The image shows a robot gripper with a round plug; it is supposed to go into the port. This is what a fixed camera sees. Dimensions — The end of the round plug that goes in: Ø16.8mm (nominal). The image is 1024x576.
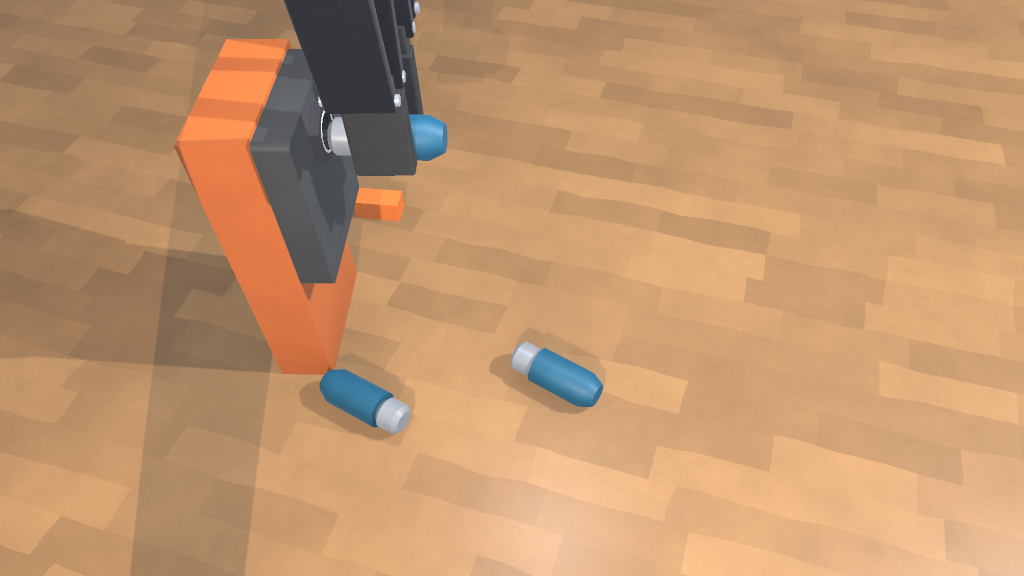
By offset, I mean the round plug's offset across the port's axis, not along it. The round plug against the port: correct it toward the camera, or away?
away
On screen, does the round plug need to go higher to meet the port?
Yes
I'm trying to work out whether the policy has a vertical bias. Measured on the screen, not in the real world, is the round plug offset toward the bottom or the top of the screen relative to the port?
Bottom
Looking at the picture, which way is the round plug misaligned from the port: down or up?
Down
